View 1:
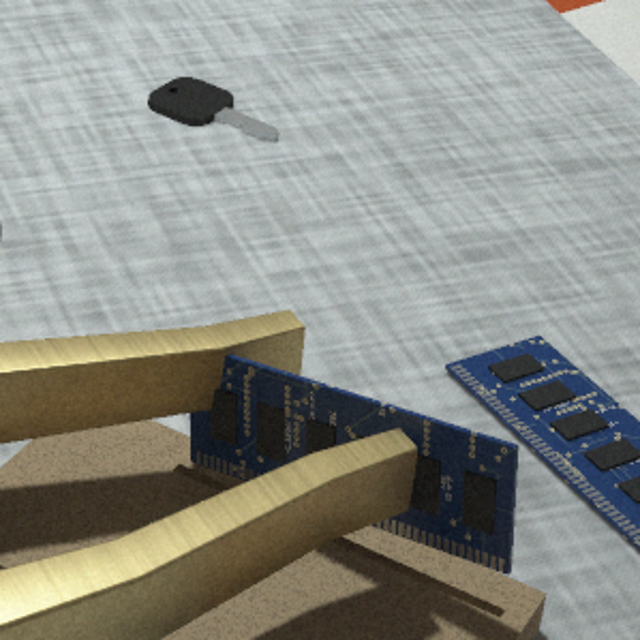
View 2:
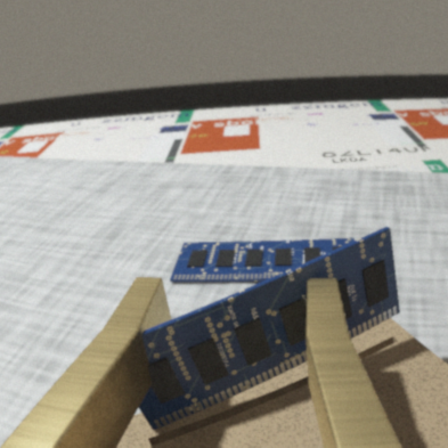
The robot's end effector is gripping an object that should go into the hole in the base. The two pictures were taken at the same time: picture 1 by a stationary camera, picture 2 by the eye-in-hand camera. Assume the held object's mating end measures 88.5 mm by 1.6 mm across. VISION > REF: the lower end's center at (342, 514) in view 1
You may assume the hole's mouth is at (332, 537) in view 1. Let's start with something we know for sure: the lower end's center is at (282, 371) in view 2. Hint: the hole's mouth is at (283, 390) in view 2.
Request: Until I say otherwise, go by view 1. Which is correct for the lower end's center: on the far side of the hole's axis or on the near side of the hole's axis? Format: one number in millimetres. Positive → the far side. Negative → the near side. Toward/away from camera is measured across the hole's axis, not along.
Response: 1.2

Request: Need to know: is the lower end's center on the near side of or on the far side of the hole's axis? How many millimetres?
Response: Far side, 1.2 mm

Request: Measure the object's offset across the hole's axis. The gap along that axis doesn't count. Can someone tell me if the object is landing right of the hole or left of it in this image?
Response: It's landing right of it.

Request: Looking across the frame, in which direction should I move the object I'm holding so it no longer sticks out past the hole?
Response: To the left.

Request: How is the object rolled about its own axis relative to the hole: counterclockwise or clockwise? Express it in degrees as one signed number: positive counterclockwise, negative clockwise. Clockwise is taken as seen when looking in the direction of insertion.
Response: -3.1

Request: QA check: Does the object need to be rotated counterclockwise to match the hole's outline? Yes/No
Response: Yes

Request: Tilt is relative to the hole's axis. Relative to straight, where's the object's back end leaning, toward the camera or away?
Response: It's leaning away from the camera.

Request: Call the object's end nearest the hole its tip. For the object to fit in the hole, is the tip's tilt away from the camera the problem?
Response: No

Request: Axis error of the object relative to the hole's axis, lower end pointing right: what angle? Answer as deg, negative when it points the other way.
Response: 5.3

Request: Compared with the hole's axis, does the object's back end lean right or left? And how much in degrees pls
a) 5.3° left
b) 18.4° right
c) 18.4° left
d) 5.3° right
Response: a

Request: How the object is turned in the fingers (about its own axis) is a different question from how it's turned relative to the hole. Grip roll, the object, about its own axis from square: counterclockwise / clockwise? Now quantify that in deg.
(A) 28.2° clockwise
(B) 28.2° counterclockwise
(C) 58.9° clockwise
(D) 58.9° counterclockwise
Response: B
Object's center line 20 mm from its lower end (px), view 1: (344, 443)
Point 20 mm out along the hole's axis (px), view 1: (340, 473)
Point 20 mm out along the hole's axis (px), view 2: (278, 345)
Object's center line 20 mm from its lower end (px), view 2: (267, 324)
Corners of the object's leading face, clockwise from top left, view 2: (158, 424), (392, 313), (395, 315), (159, 428)
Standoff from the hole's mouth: 6.5 mm
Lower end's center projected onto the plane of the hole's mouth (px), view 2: (284, 385)
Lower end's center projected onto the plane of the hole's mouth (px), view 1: (340, 534)
